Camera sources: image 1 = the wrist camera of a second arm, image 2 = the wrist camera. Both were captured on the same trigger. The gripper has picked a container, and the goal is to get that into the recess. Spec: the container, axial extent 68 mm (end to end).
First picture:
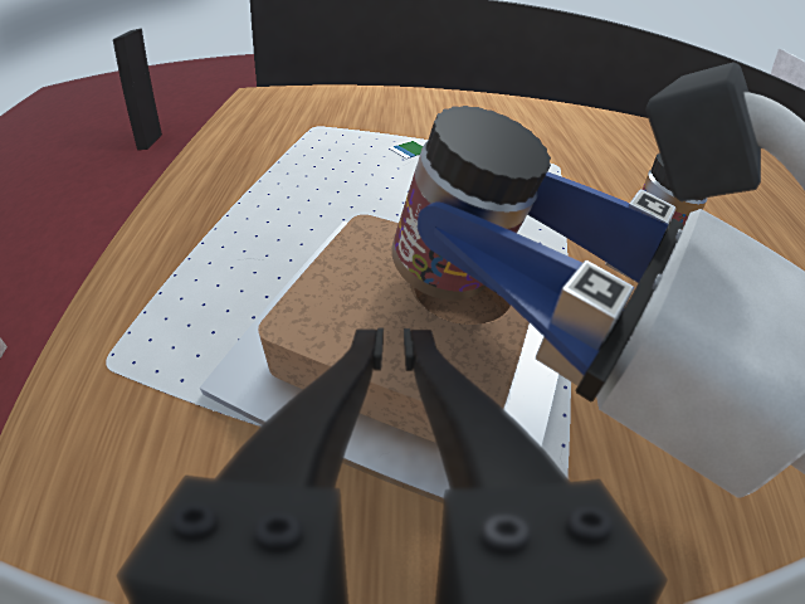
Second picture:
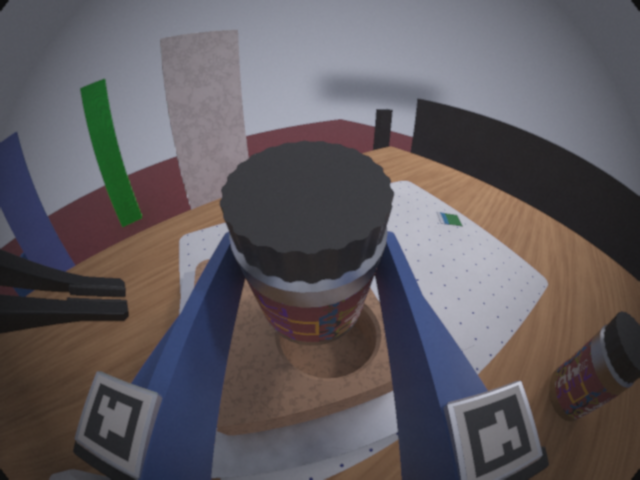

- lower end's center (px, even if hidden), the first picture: (441, 261)
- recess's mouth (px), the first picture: (464, 284)
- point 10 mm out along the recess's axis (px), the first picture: (467, 268)
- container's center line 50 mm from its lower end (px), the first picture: (478, 176)
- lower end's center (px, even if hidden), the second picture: (312, 298)
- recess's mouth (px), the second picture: (328, 331)
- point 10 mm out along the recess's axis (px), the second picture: (329, 320)
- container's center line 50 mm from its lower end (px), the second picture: (308, 228)
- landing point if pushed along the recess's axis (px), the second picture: (312, 314)
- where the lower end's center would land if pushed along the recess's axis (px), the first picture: (438, 282)
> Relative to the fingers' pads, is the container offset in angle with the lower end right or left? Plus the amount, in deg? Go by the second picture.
0°
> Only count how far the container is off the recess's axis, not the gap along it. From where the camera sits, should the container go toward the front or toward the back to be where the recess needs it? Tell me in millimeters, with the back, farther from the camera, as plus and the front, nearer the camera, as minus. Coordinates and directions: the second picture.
-10 mm
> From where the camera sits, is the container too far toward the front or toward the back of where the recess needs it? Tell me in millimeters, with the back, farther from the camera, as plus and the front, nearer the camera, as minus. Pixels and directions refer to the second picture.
+10 mm
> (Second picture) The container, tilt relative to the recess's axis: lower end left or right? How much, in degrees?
0°
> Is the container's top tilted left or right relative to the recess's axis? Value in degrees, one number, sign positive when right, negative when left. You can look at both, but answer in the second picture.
0
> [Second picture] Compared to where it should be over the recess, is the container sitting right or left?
left
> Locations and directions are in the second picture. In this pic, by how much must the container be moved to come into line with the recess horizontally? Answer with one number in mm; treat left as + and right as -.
-8 mm
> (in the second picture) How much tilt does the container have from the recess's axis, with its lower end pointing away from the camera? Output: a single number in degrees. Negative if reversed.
13
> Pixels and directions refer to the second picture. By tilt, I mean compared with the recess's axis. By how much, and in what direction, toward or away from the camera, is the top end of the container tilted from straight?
13° toward the camera
